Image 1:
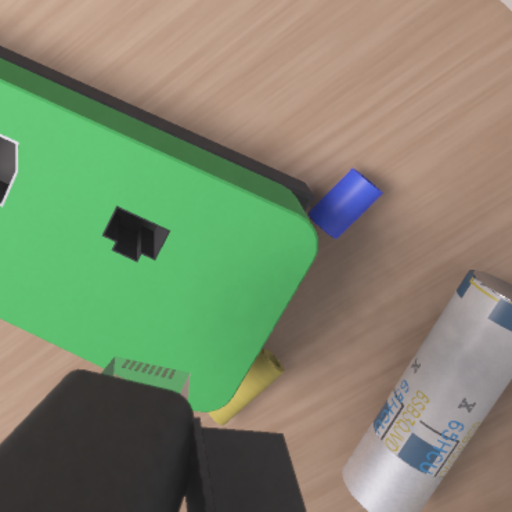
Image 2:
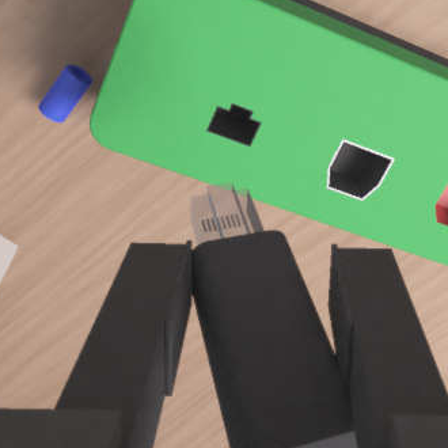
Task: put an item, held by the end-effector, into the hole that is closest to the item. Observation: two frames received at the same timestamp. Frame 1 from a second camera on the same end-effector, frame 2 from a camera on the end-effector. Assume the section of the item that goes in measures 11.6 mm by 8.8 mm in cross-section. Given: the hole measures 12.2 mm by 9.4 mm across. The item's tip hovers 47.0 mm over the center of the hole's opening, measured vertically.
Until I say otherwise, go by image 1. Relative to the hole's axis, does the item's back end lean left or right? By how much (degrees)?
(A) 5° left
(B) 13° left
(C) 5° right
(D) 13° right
B

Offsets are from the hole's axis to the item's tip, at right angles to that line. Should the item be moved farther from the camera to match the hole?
No

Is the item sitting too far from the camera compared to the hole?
Yes

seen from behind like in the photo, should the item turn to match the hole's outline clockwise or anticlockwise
clockwise

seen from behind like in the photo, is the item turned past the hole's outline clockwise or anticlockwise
anticlockwise

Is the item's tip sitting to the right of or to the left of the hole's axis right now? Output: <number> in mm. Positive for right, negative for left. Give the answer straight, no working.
3.6

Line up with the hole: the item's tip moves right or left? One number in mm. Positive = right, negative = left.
-3.6

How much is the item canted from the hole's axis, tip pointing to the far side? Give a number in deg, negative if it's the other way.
13

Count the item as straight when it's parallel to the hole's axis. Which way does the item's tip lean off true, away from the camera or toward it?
Away
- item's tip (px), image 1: [150, 385]
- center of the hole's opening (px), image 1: [135, 233]
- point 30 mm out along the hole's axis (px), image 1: [131, 301]
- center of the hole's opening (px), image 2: [234, 126]
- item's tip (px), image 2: [218, 203]
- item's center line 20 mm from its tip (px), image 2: [244, 279]
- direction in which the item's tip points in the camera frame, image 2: [-0.30, -0.57, 0.77]
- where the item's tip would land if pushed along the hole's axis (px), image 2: [220, 112]
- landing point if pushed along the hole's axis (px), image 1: [151, 252]

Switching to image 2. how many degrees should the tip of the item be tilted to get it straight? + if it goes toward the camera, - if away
-13°
